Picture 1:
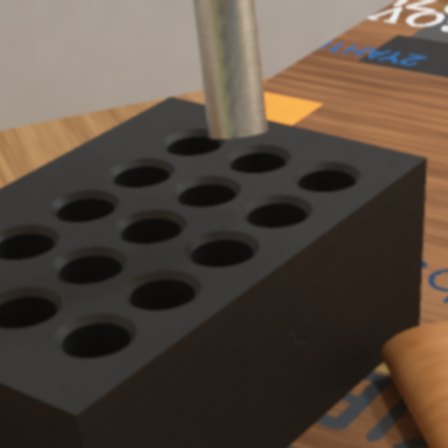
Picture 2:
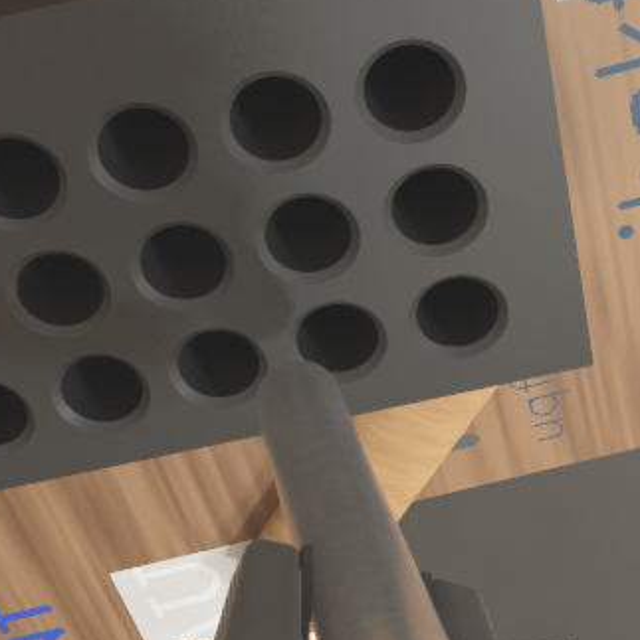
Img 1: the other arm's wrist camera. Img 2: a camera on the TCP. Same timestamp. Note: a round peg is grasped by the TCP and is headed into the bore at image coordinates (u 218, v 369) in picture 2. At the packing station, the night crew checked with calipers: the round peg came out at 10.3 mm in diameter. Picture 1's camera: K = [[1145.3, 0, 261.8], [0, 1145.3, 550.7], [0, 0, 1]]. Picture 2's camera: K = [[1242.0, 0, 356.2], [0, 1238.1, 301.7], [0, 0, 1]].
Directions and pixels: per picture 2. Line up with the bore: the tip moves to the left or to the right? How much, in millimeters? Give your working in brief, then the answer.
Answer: Tip at (297, 399), bore at (218, 369)
Gap along the axis ≈ 15.6 mm
Pushed straight in, it lands at (295, 328)
Its miss has a component of 76.2 px to the right
Scale that way ≈ 7.52 px/mm
Offset = 76.2 / 7.52 = 10.1 mm
=> Left, 10.1 mm
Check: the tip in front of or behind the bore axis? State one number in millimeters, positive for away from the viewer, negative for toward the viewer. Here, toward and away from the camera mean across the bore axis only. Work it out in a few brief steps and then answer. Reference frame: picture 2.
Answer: Picture 2: tip at (297, 399), bore at (218, 369)
Picture 1: tip at (238, 133), bore at (221, 248)
Let g be the gap along the axis, d the offset away from picture 2's camera, and s the offset to the right in picture 2
s ≈ 10.1 mm
In picture 2 it looks 3.1 mm out along the axis: 0.58 g + 0.81 d - 0.04 s = 3.1
In picture 1 it looks 19.1 mm out along the axis: 0.89 g - 0.39 d + 0.26 s = 19.1
Solving: g = 15.5 mm, d = -6.8 mm
=> -6.8
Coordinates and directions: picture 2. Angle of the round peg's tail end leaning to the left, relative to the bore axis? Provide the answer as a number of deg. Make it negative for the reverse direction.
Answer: -6
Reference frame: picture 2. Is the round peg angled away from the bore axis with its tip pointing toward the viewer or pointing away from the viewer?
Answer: Away
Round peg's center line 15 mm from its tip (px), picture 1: (227, 39)
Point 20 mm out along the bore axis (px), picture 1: (212, 137)
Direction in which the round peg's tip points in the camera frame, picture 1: [0.11, 0.88, 0.46]
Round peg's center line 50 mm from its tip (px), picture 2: (377, 630)
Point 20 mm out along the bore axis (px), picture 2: (212, 464)
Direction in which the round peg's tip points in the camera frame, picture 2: [-0.18, -0.32, 0.93]
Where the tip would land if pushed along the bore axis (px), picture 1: (244, 217)
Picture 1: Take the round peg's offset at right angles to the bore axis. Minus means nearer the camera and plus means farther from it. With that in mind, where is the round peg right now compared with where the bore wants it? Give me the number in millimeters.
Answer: +11.3 mm
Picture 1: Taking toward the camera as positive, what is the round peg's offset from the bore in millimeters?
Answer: -11.3 mm
